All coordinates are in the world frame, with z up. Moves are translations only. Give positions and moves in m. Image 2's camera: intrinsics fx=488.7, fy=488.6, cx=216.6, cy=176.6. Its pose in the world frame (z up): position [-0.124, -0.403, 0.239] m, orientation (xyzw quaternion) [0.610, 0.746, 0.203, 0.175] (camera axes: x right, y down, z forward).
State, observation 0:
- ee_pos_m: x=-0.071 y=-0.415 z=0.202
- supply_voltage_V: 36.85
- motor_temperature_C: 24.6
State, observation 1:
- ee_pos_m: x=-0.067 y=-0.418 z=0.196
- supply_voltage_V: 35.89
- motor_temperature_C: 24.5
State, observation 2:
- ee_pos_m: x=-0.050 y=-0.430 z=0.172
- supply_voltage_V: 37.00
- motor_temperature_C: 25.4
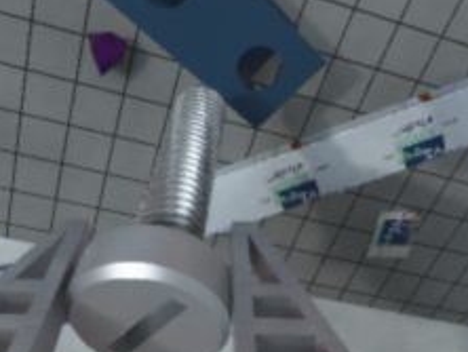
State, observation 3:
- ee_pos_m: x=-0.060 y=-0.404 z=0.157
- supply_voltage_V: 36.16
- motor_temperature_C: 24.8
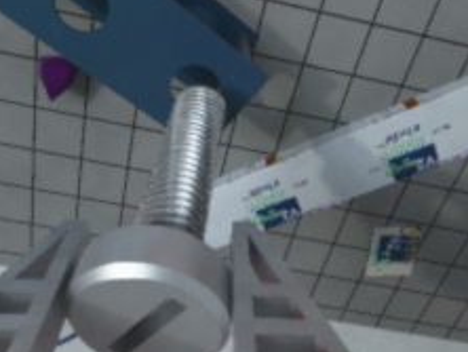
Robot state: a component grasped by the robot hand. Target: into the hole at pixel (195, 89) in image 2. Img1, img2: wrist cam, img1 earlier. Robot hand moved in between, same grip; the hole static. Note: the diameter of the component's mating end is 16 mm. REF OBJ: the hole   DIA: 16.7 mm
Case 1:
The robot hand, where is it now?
x=-0.060 y=-0.404 z=0.157
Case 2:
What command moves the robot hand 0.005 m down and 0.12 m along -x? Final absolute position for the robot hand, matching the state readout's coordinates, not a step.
x=-0.180 y=-0.404 z=0.152
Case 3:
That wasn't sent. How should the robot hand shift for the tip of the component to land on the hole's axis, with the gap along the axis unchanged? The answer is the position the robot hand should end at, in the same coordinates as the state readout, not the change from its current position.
x=-0.061 y=-0.406 z=0.157
